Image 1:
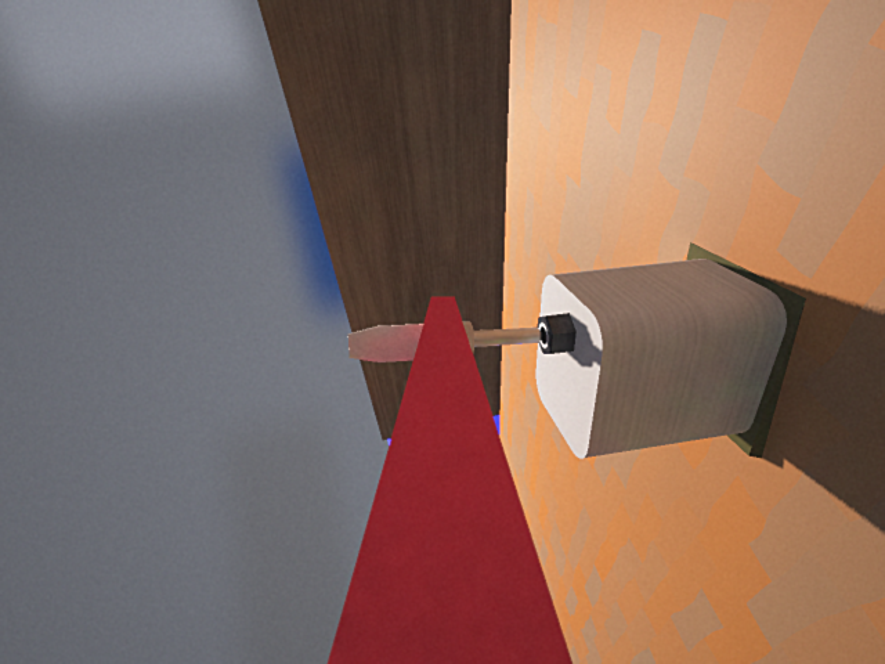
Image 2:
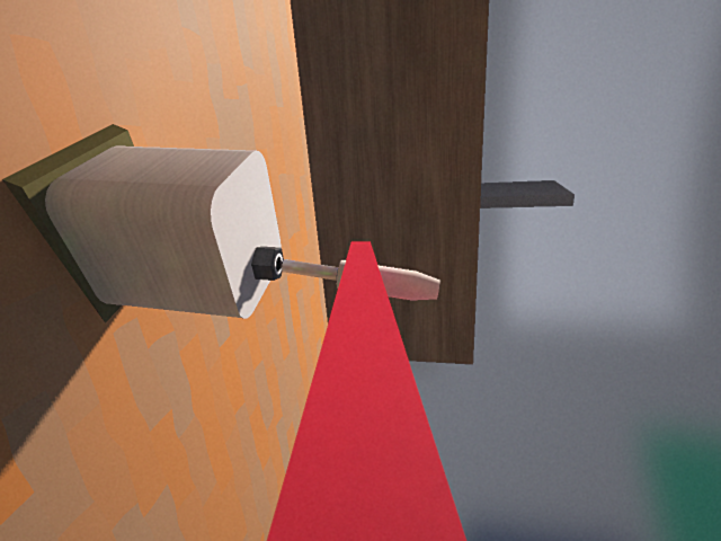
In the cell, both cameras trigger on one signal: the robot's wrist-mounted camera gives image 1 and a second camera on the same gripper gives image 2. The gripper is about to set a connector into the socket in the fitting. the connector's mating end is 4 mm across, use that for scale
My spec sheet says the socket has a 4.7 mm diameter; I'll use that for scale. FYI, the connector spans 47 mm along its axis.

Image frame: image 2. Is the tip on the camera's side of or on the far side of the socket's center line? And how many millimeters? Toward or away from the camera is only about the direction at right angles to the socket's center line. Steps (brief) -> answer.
Image 2: tip at (282, 265), socket at (278, 264)
Image 1: tip at (539, 335), socket at (543, 335)
Let g be the gap along the axis, d the offset away from image 2's camera, and s the offset downward in image 2
s ≈ 0.3 mm
In image 2 it looks 1.1 mm out along the axis: 0.94 g + 0.35 d = 1.1
In image 1 it looks -0.2 mm across the axis (down is positive): -0.94 d - 0.35 s = -0.2
Solving: g = 1.1 mm, d = 0.1 mm
So: far side, 0.1 mm

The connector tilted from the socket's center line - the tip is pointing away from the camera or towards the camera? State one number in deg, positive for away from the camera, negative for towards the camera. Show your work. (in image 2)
If it were straight, the connector would be seen about 70° from end-on
It's seen about 72° from end-on
Its tail end leans 72 - 70 = 2° away from the camera, so its tip points towards the camera
So: -2

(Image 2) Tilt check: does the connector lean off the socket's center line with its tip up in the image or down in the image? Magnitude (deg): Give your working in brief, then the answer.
Tip at (282, 265)
30 mm back along its center line: (379, 280)
If it were straight, that would be at (379, 273)
The difference has a component of 7.1 px down in the image
At about 3.4 px/mm, that's 7.1 / 3.4 = 2.1 mm
Its tail end leans asin(2.1 / 30) = 4° that way, so its tip points up in the image
So: up, 4°
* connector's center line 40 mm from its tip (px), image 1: (379, 344)
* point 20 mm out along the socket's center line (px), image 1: (466, 344)
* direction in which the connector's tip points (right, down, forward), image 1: [0.98, -0.05, 0.18]
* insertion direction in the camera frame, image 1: [0.98, -0.12, 0.13]
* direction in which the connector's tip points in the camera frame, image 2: [-0.98, -0.15, 0.12]
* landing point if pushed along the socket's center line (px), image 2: (278, 265)
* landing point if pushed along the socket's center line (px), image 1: (543, 334)
